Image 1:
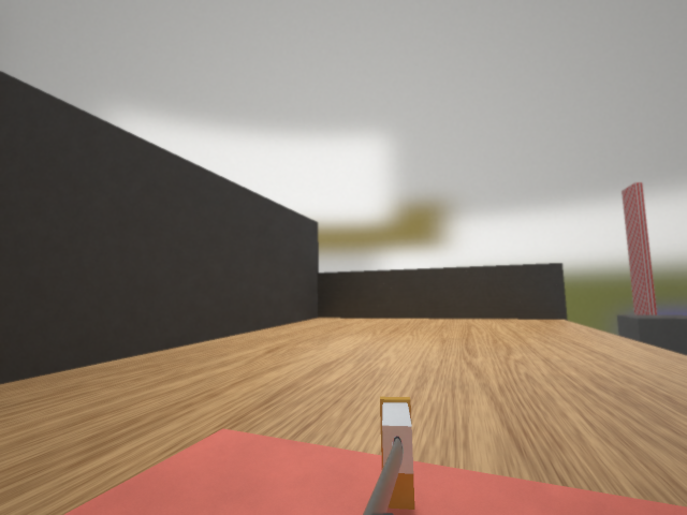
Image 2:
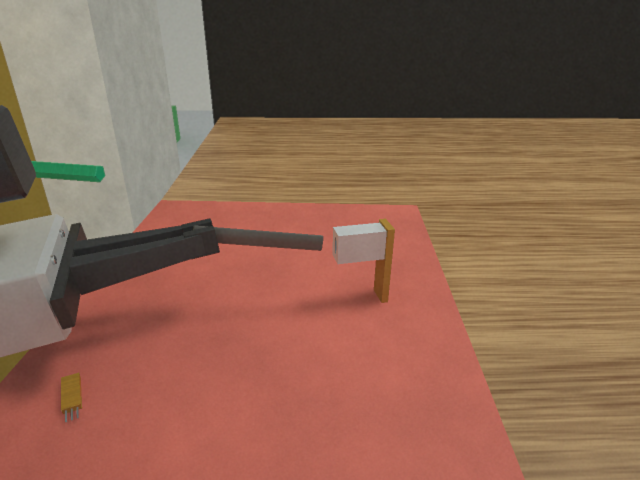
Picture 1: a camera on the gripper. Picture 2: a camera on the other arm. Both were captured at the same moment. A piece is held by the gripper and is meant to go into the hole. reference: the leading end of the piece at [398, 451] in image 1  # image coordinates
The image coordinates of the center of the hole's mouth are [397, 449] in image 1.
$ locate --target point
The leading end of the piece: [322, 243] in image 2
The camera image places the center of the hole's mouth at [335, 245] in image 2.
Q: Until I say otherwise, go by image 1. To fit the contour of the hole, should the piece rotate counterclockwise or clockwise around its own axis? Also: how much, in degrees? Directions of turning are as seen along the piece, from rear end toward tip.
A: 1° clockwise
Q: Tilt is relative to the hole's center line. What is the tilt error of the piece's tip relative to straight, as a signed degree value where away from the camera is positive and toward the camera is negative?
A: +7°
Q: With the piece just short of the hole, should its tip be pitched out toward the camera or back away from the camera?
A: Out toward the camera
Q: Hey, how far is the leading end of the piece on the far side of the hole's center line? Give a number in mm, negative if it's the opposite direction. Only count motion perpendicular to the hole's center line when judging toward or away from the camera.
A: -3
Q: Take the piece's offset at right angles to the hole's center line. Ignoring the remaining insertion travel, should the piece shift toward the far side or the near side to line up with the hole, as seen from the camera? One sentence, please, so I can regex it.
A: It should shift toward the far side.
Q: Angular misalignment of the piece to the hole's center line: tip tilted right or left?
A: Right
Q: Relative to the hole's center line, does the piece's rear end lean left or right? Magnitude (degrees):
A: 8° left
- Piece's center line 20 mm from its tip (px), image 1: [391, 470]
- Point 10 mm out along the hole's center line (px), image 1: [398, 460]
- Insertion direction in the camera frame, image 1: [0.13, 0.10, 0.99]
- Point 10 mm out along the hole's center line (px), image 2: [319, 247]
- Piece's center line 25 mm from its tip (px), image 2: [282, 240]
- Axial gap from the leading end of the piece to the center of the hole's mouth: 8 mm
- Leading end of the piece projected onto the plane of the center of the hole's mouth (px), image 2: [335, 241]
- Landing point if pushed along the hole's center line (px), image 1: [397, 442]
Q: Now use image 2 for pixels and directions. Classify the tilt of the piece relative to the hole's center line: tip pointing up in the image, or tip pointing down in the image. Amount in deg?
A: 10° down
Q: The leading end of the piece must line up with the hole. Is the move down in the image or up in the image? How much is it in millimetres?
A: 2 mm down
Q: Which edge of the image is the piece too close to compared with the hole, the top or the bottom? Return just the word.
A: top
